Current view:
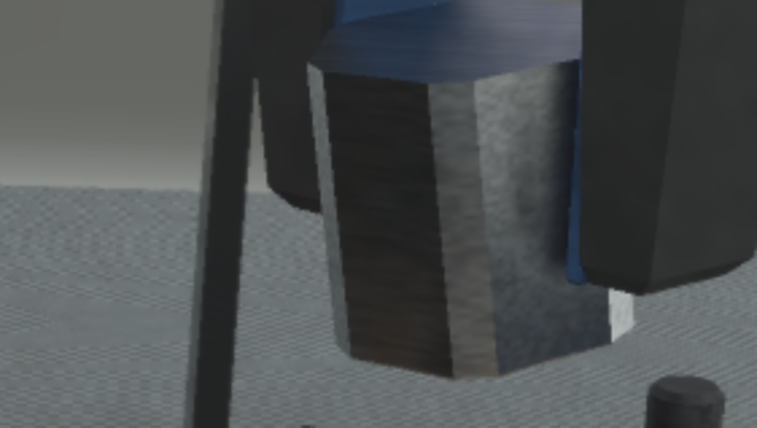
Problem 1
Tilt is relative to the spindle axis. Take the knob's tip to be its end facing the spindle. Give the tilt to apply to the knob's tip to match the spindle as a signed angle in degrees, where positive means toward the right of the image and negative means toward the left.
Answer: -9°
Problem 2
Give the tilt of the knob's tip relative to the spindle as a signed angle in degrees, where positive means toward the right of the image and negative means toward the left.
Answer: +9°
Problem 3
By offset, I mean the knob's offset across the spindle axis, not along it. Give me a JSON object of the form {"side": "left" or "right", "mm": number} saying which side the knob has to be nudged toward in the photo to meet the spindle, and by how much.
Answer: {"side": "right", "mm": 15.2}
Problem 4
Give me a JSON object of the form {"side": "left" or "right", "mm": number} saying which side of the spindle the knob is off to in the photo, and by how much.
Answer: {"side": "left", "mm": 15.2}
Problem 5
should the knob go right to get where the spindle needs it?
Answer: yes
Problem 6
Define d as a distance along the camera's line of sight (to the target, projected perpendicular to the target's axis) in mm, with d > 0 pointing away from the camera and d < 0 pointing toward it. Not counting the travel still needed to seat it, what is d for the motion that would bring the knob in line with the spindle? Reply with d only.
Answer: 1.8
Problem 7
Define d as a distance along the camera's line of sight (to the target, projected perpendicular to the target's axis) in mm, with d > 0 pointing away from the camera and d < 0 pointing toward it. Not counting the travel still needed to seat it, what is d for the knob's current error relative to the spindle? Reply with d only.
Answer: -1.8
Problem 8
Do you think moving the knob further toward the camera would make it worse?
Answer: Yes
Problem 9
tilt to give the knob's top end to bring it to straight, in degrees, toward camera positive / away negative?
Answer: -8°
